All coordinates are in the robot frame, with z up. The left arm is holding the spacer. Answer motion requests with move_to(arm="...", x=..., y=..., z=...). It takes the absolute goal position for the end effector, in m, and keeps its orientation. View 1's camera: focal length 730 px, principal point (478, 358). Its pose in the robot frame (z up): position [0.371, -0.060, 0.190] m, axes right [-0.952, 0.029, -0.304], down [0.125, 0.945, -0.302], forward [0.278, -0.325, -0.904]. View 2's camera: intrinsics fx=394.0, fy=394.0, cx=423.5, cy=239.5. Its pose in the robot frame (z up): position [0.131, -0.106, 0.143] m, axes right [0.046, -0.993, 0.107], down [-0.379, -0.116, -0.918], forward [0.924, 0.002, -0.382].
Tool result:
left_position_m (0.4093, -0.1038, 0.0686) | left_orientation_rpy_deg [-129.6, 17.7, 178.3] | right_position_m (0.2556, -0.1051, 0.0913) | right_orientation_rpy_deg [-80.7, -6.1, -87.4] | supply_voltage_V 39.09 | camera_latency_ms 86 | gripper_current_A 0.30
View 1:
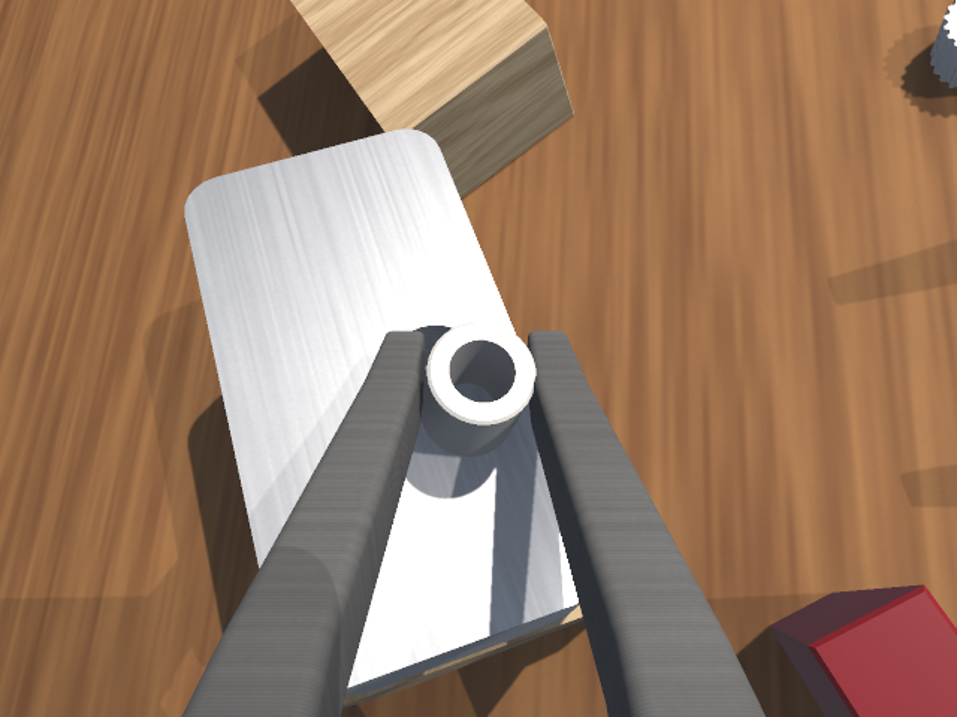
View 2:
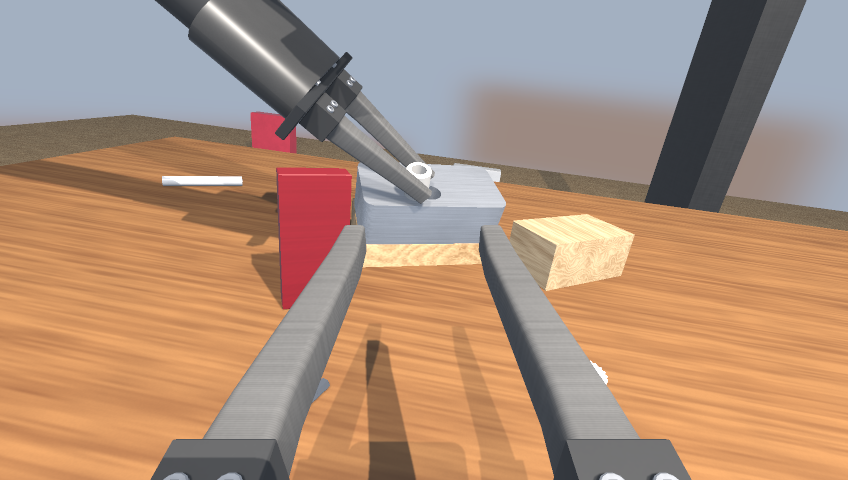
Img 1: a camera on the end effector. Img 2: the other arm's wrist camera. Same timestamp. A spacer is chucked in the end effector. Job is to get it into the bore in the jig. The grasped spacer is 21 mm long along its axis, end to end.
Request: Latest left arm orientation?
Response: [-129.6, 17.7, 178.3]
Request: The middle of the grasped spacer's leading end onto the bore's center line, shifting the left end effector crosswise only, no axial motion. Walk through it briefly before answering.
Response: Now at (0.4093, -0.1038, 0.0686)
Move by (0.0063, -0.0098, 0.0010)
x: 0.4093 + 0.0063 = 0.4156
y: -0.1038 - 0.0098 = -0.1136
z: 0.0686 + 0.0010 = 0.0696
Answer: move_to(arm="left", x=0.4156, y=-0.1136, z=0.0696)
